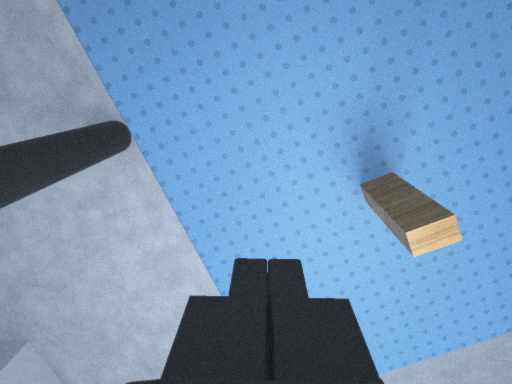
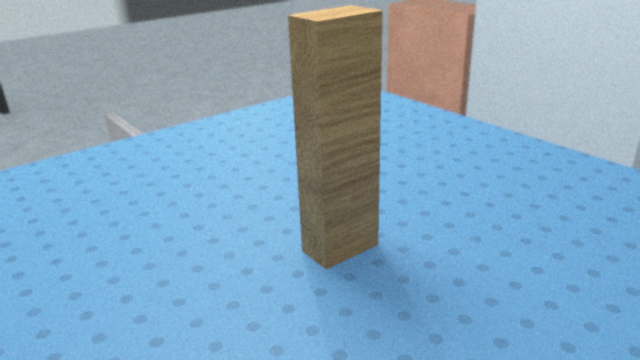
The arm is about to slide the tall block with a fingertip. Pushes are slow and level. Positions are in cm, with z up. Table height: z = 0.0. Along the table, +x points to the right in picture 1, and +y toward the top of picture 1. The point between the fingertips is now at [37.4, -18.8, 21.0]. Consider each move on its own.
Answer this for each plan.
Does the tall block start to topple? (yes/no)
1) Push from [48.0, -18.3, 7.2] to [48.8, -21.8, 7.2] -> yes
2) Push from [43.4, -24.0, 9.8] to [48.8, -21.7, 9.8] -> yes
